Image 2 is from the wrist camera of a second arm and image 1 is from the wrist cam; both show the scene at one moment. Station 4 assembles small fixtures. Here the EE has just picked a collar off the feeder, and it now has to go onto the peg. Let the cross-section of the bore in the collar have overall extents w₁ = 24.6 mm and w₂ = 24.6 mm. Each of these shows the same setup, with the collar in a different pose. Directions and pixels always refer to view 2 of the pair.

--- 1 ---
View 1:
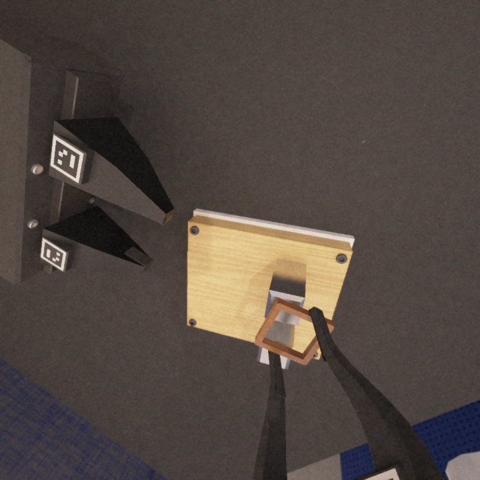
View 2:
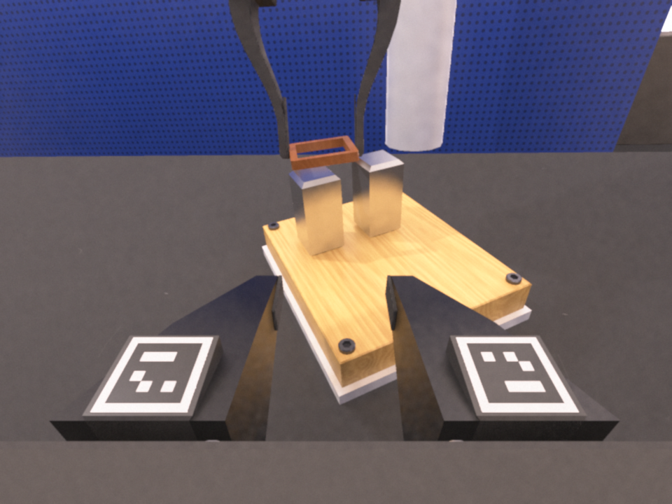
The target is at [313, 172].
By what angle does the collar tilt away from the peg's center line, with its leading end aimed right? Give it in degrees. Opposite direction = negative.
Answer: +2.4
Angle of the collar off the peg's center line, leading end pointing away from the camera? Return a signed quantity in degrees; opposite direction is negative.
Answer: -4.8
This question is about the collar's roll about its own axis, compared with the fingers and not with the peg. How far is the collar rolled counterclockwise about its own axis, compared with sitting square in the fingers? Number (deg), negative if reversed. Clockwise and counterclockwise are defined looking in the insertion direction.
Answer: +10.9
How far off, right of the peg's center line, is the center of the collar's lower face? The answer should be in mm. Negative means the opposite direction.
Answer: +5.1
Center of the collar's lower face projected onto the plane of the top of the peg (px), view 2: [323, 164]
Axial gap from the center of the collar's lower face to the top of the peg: 4.3 mm

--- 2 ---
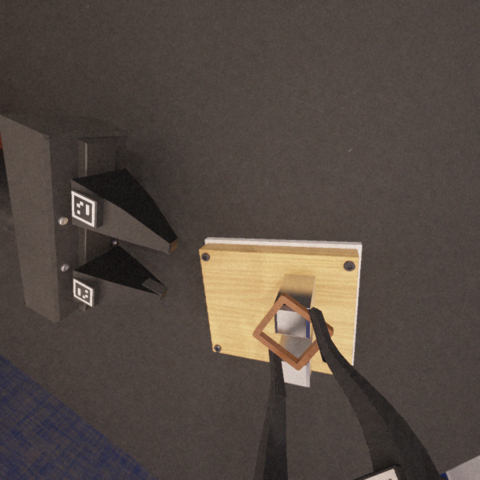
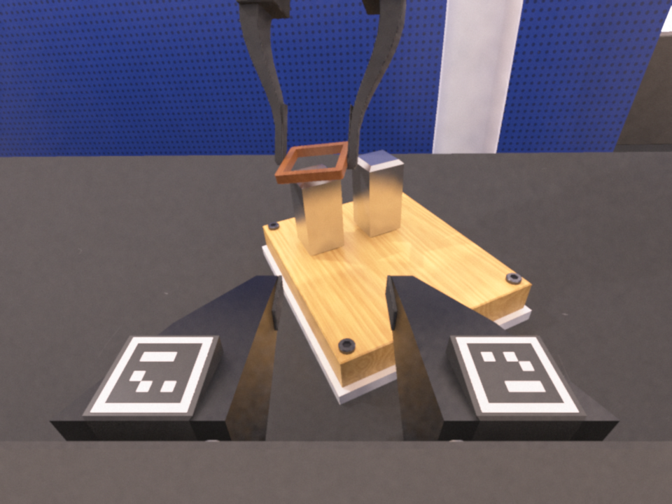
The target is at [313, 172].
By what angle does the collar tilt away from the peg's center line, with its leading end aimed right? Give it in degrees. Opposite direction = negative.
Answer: +6.4
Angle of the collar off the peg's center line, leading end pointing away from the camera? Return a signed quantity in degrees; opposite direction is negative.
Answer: +1.9
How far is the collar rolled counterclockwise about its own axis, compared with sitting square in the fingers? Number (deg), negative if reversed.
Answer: +4.8
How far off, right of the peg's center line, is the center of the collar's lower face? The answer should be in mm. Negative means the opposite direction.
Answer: +1.5
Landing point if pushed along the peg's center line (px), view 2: [316, 171]
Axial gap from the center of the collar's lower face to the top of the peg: 2.5 mm

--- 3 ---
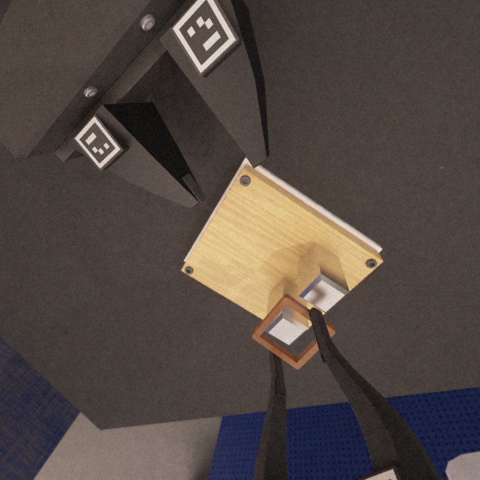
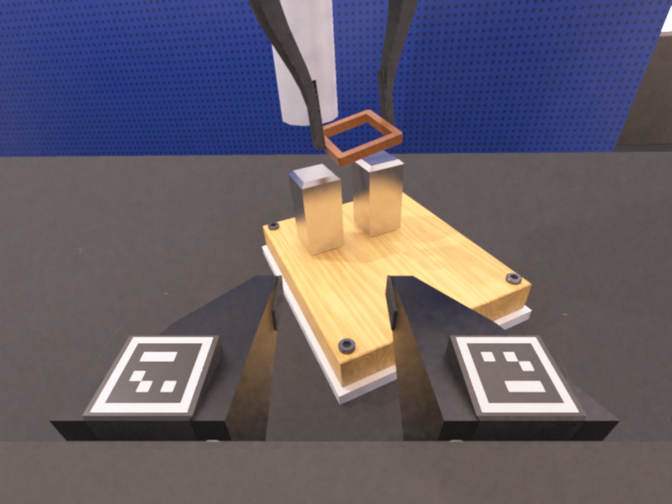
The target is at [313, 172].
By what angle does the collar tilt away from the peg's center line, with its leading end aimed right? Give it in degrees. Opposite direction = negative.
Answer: +6.3
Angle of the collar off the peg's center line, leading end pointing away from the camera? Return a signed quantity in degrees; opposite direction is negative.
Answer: +9.5
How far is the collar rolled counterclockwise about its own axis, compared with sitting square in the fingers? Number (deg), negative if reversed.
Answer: +0.5
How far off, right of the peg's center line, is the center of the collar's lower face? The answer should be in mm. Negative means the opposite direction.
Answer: +21.1
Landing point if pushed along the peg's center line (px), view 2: [357, 168]
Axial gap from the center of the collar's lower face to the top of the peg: 13.3 mm
